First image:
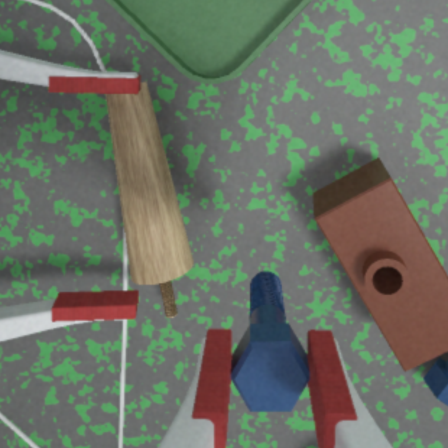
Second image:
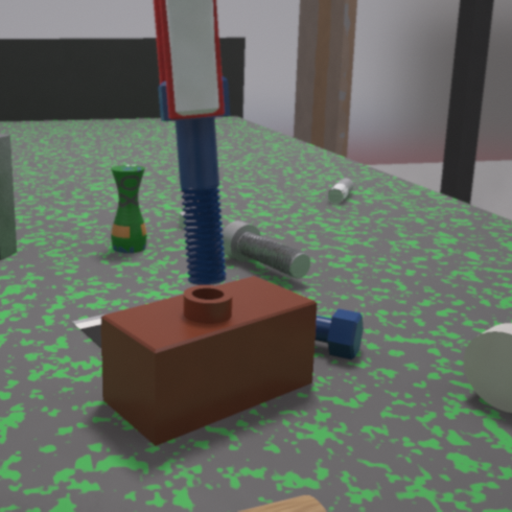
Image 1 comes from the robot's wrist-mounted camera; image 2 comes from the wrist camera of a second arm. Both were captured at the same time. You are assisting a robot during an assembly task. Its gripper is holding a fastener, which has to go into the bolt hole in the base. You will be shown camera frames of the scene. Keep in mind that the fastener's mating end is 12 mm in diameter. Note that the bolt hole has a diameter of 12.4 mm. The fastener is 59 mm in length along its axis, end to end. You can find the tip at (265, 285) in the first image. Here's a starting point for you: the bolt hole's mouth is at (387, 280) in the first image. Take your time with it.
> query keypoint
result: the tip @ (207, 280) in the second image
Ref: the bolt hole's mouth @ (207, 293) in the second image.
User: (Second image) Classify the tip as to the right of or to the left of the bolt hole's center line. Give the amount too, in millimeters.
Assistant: 0.3 mm left
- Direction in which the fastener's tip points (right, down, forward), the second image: [0.09, 0.98, 0.15]
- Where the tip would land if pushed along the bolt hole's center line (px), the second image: (206, 352)
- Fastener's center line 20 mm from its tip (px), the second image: (202, 214)
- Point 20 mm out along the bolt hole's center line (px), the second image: (208, 243)

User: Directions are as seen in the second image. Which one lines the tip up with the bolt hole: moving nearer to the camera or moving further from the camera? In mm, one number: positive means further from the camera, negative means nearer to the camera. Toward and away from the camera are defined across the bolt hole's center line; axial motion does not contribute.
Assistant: 49.2

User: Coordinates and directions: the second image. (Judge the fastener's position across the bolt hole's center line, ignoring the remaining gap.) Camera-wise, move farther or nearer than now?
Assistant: Farther

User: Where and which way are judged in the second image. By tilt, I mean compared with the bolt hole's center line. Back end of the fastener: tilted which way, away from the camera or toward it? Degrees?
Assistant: Away from the camera, 5°
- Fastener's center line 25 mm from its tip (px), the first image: (267, 317)
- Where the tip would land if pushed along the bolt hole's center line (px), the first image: (269, 258)
